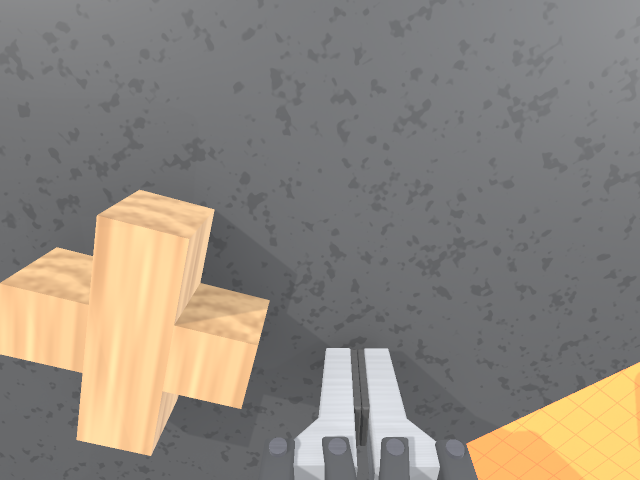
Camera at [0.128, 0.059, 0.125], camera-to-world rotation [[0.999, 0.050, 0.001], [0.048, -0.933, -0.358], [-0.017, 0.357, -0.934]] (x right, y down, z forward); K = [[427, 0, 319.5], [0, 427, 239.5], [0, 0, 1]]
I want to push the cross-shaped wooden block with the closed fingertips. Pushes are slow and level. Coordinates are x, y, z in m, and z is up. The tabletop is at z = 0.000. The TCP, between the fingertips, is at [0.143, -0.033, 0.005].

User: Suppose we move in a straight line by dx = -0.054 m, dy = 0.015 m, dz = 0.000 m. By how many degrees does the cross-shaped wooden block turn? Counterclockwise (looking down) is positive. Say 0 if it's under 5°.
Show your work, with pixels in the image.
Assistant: The push goes from [356, 367] to [193, 320].
In the image, it goes mostly left.
The center of mass is at [145, 324]. Projected to the push's height, it's at [155, 311].
The push's line passes through the center of mass.
Pushing left, through the center of mass, slides it with almost no turn.
Answer: 0
